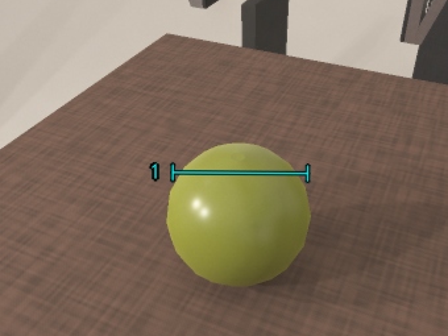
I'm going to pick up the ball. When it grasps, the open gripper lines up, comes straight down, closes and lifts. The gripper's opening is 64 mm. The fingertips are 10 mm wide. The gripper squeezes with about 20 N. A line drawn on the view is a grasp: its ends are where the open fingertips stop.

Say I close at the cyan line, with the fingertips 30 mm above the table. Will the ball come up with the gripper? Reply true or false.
false
